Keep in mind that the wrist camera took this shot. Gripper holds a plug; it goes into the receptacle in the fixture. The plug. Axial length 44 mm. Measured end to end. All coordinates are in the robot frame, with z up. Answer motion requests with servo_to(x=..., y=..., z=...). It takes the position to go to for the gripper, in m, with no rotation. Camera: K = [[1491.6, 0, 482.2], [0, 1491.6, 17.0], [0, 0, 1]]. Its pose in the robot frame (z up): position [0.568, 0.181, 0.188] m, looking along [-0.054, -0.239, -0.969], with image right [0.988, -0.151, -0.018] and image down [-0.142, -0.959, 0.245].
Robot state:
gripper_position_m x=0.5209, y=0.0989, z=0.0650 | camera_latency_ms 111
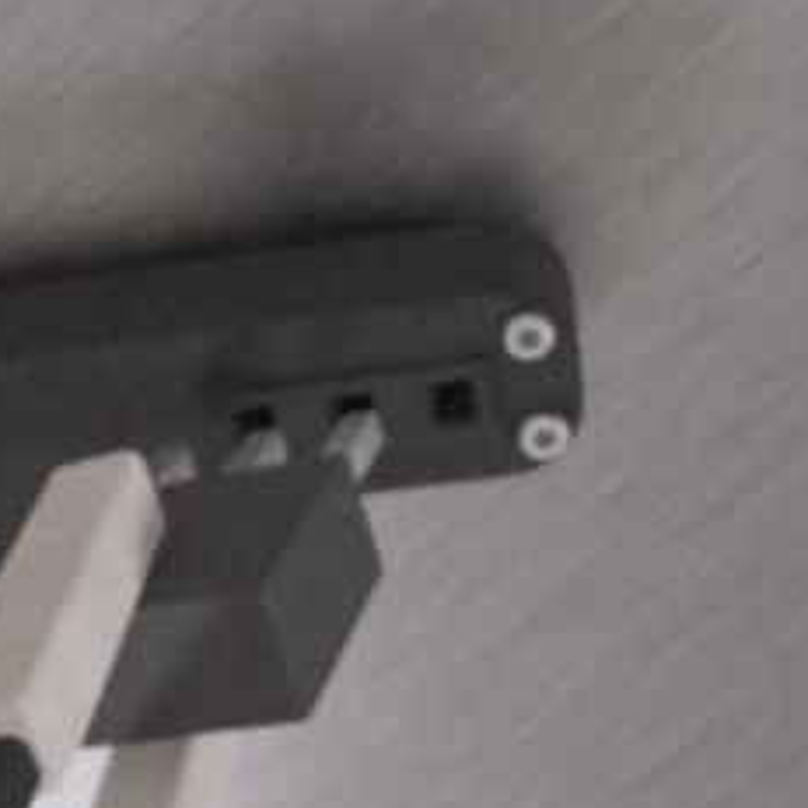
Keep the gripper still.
servo_to(x=0.5209, y=0.0989, z=0.0650)
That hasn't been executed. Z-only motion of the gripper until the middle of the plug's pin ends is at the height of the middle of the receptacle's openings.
servo_to(x=0.5209, y=0.0989, z=0.0599)
